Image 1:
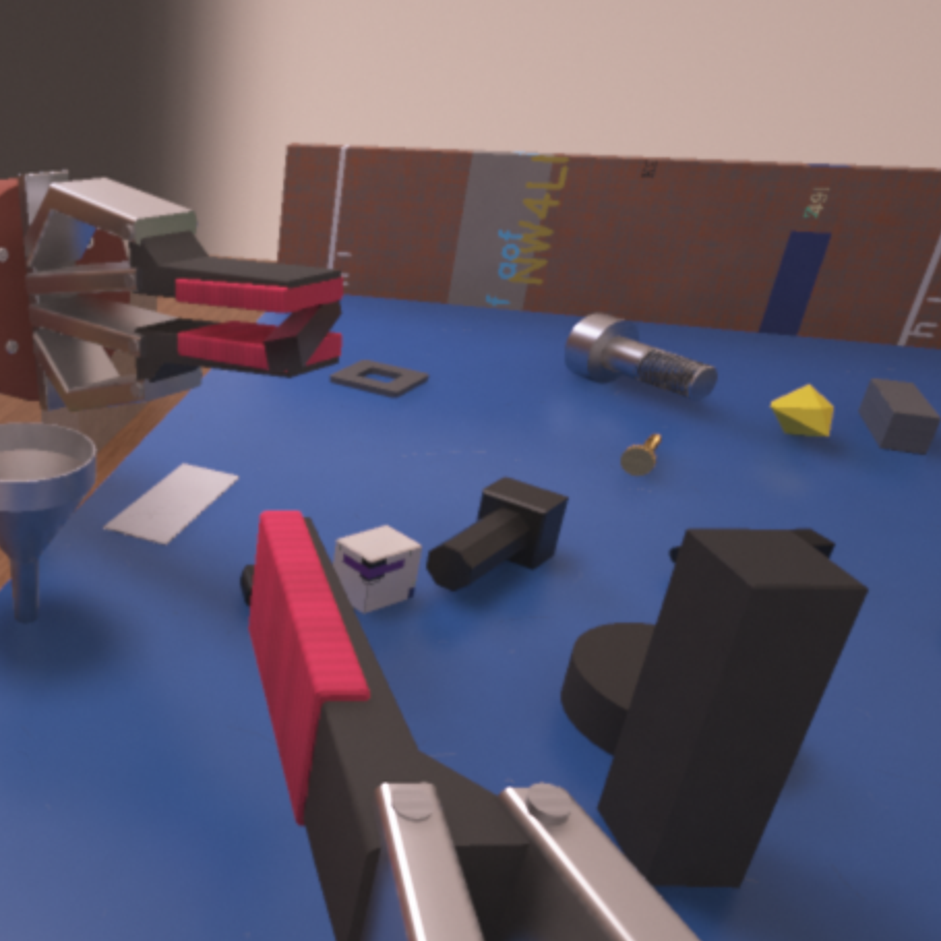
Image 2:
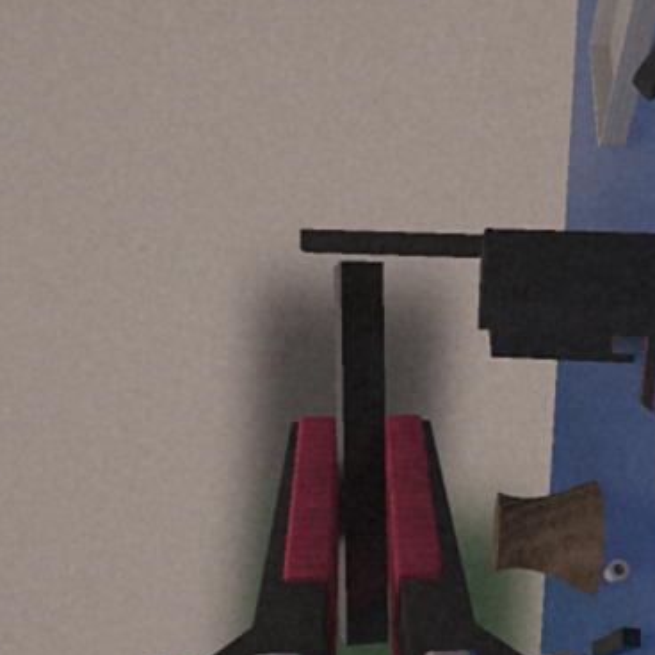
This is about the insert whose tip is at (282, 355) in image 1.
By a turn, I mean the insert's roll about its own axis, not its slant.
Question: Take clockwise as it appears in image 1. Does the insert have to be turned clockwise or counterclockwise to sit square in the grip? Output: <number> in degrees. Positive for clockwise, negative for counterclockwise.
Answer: 10.6
